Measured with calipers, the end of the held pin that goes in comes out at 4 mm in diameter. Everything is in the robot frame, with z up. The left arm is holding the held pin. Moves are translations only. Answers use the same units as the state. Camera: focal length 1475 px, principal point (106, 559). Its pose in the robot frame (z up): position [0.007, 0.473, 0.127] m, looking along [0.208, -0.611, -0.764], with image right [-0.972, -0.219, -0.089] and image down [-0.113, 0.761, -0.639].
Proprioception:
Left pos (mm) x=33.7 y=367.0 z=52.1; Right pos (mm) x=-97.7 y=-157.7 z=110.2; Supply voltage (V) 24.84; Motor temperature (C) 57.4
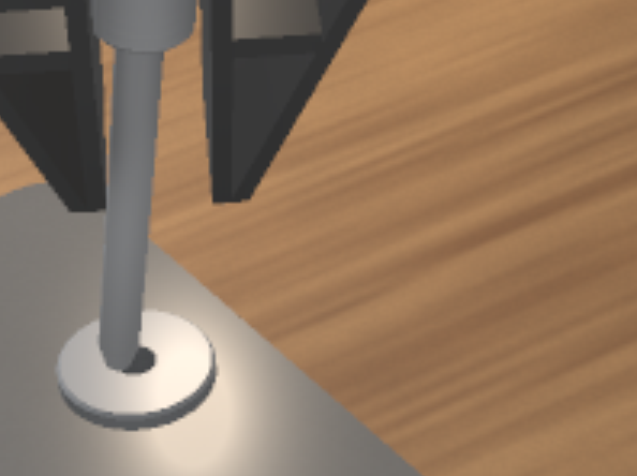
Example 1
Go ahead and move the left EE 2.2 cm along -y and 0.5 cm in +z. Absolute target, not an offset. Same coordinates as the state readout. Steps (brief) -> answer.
Now at x=33.7 y=367.0 z=52.1
Move by x=0.0 y=-22.0 z=5.0
x: 33.7 + 0.0 = 33.7
y: 367.0 - 22.0 = 345.0
z: 52.1 + 5.0 = 57.1
Answer: x=33.7 y=345.0 z=57.1

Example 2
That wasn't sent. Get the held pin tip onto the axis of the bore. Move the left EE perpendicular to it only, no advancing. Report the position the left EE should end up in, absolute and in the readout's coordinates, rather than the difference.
x=32.4 y=365.1 z=52.1
